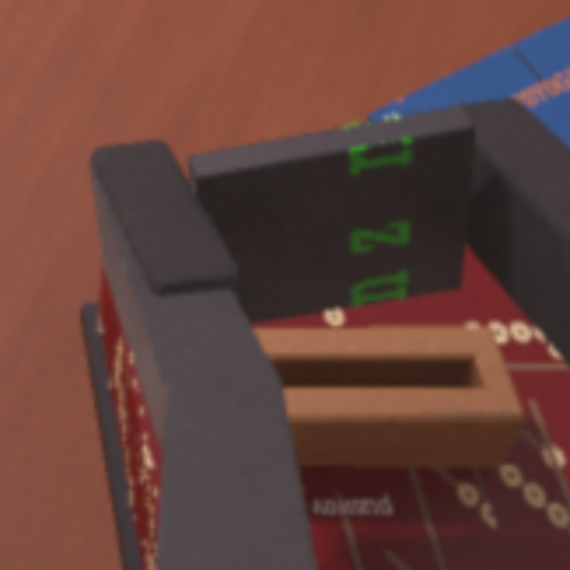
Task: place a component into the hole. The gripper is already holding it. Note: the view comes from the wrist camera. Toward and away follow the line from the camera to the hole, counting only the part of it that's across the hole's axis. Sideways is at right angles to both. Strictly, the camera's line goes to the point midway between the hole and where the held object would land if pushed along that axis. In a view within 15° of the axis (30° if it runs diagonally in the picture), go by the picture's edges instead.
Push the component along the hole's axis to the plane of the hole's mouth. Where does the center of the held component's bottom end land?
x=310, y=363
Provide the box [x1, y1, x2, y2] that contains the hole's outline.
[235, 357, 486, 386]
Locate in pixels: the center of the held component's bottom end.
x=332, y=299
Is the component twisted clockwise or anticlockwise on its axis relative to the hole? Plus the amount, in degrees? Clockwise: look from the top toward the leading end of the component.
5 degrees anticlockwise
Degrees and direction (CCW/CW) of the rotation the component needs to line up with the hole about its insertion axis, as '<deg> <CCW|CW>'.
5 CW
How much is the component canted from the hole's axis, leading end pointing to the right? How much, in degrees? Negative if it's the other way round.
7
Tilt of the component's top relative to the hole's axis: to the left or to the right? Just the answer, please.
Left
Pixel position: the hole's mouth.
x=358, y=371
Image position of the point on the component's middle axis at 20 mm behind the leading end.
x=330, y=205
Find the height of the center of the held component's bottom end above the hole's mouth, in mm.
16.4
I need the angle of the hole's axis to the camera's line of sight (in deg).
23
